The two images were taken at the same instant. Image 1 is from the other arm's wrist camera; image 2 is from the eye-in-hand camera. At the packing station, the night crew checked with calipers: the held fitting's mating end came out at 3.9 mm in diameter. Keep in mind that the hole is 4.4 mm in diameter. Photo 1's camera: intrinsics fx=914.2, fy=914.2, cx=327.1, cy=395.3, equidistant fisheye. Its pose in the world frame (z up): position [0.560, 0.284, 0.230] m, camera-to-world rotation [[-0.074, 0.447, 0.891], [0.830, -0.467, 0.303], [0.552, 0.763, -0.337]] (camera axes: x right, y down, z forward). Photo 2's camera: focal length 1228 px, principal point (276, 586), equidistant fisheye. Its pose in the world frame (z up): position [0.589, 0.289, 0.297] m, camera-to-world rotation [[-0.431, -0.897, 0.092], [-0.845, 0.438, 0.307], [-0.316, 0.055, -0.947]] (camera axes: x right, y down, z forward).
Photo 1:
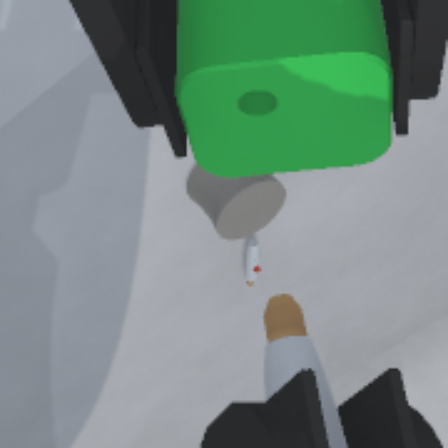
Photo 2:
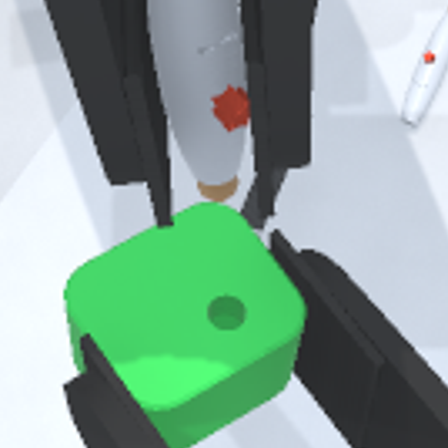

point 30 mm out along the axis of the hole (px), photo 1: (270, 356)
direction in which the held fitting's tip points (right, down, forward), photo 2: [0.03, 0.24, 0.97]

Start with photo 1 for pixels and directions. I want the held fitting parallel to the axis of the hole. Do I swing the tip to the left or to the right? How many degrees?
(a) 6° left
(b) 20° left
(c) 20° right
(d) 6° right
d
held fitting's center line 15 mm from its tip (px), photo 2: (205, 98)

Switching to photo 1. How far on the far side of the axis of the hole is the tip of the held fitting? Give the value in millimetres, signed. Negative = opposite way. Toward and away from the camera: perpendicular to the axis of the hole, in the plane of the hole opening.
2

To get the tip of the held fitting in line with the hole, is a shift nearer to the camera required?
yes
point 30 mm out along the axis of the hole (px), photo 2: (244, 162)
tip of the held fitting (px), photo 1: (280, 299)
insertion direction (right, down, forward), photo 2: [-0.09, 0.25, 0.97]
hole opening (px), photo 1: (257, 103)
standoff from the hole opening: 23 mm
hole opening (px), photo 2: (226, 312)
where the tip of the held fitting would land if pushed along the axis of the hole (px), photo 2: (209, 303)
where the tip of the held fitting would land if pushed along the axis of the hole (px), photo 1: (269, 113)
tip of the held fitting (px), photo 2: (219, 192)
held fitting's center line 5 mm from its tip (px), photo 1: (288, 346)

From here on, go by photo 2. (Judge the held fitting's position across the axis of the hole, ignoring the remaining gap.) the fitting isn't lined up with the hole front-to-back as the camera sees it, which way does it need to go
forward, toward the camera

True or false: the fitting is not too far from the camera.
False

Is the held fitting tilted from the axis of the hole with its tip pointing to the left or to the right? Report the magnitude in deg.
7° right

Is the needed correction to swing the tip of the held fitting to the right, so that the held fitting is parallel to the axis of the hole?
no
